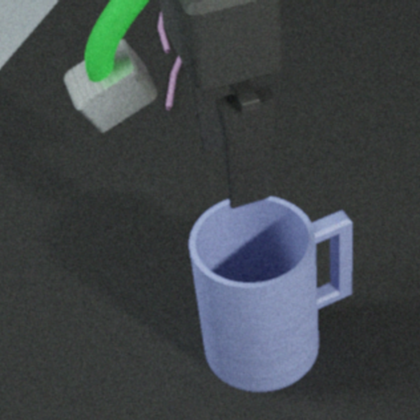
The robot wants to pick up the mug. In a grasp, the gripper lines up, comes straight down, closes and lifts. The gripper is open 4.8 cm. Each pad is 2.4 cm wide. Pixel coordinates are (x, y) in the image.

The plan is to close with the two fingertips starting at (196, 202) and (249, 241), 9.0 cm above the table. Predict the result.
It's held firmly, and lifts cleanly.
